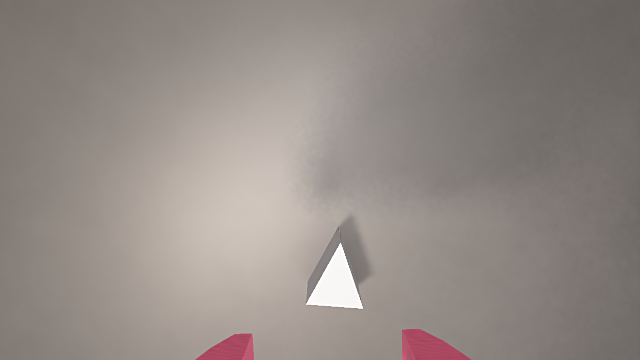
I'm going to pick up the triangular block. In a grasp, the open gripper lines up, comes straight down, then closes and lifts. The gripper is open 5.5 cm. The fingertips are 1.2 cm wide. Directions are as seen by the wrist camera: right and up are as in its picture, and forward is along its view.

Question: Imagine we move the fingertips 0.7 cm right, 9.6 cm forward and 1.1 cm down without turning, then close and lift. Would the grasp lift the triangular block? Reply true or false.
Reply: true

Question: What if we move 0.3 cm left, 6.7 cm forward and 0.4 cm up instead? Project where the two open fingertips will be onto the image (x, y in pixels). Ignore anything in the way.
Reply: (268, 286) and (370, 283)
